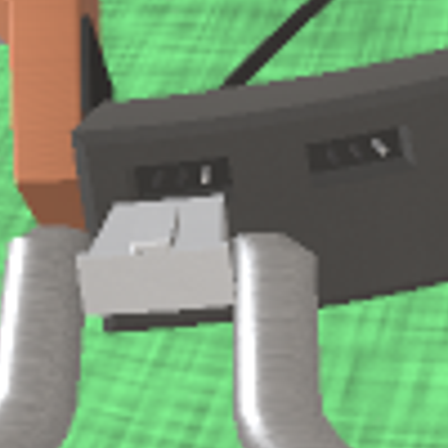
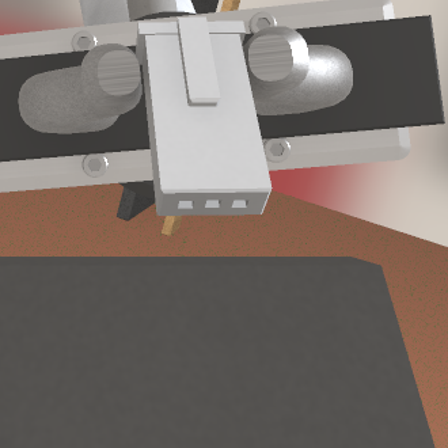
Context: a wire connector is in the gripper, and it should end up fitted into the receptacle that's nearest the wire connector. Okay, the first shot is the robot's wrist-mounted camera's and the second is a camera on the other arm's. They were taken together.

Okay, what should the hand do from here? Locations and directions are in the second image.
Shift the wire connector 0.2 cm nearer to the camera. Then push it straight in.

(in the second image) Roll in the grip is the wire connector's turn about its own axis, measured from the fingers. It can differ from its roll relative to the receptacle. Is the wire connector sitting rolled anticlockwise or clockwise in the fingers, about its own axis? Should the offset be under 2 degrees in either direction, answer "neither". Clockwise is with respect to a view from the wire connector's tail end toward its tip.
Anticlockwise
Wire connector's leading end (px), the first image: (172, 221)
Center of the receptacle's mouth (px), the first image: (179, 185)
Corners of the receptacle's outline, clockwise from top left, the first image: (123, 168), (227, 156), (235, 201), (131, 212)
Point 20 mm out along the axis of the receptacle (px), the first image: (169, 222)
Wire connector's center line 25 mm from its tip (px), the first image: (156, 282)
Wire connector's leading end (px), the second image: (213, 204)
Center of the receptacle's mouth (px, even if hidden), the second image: (224, 285)
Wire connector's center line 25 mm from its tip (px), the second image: (188, 39)
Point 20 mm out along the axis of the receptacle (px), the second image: (200, 124)
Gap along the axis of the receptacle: 1.1 cm
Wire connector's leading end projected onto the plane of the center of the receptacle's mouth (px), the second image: (226, 294)
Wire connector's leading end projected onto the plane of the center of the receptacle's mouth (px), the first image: (177, 202)
